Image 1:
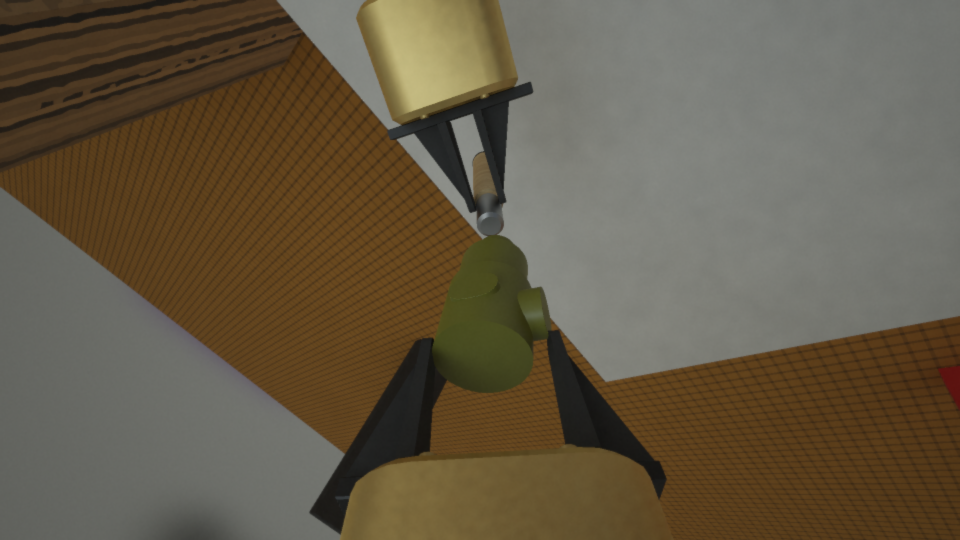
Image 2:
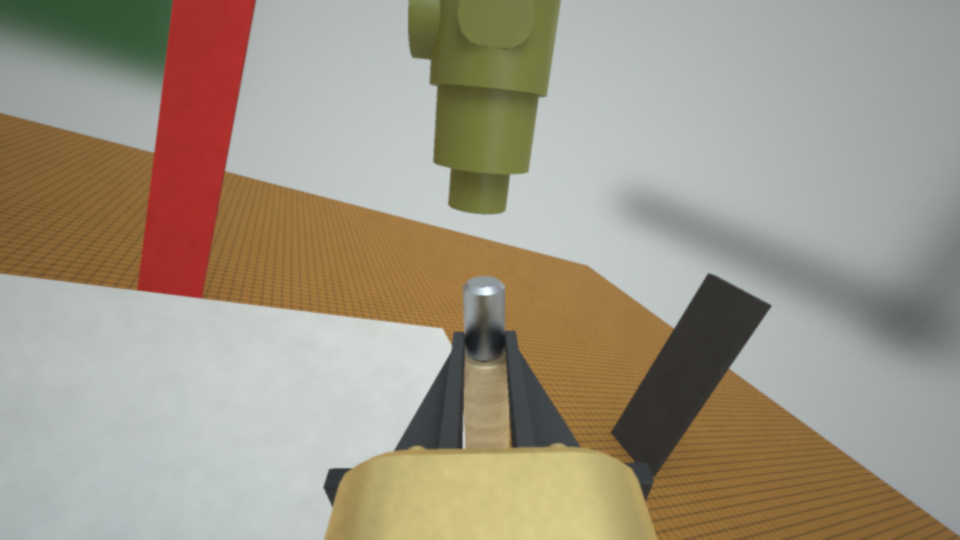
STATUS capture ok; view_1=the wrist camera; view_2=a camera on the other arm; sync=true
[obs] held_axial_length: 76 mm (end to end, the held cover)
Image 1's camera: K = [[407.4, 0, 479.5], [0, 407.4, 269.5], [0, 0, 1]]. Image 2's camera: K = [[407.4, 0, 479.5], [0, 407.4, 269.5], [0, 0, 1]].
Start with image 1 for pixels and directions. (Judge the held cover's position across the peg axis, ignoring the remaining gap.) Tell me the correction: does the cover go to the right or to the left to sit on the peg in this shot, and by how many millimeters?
To the left, 1.9 millimeters
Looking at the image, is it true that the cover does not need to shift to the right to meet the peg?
Yes
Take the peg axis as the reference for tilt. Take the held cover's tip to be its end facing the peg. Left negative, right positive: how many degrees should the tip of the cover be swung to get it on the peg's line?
-7.2°
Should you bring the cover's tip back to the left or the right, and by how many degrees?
The left, 7.2°
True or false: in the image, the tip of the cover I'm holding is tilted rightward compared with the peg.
True
